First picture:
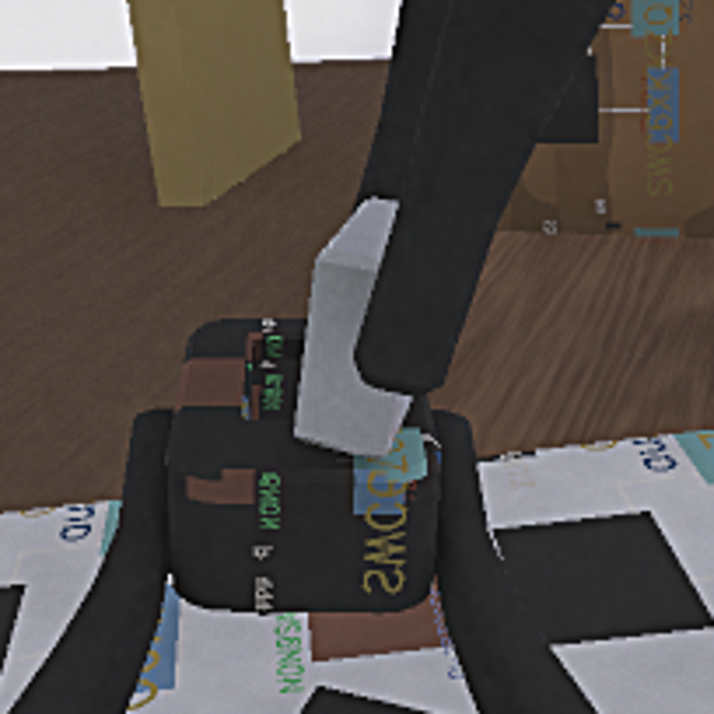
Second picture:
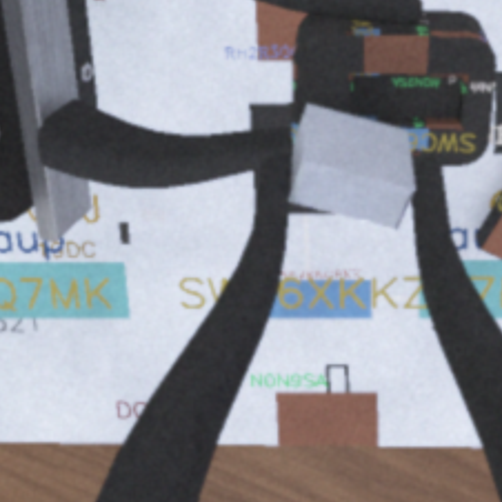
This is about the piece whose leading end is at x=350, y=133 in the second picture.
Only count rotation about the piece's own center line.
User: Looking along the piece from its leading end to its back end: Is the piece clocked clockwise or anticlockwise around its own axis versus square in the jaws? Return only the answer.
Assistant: Anticlockwise

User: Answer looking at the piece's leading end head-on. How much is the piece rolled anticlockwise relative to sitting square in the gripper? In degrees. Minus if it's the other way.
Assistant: 16

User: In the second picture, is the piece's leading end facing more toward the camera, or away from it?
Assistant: Away
